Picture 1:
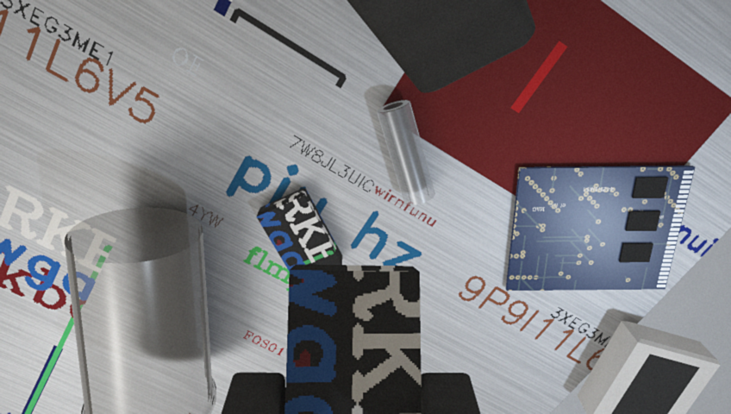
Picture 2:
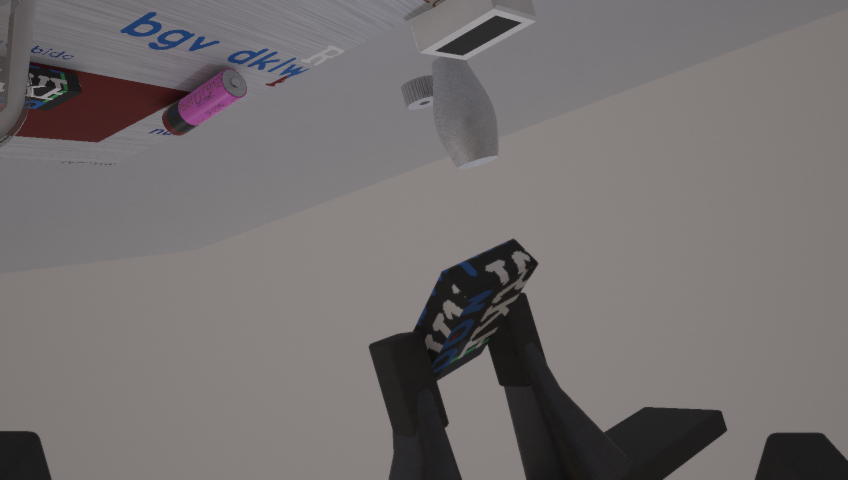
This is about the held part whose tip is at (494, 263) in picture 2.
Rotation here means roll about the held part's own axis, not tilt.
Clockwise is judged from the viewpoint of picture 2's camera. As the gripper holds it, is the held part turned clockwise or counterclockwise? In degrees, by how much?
7° counterclockwise

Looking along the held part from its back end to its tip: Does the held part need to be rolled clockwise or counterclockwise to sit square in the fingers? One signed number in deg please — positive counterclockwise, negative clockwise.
+7

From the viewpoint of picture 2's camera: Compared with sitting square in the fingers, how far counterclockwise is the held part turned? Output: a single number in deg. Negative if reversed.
+7
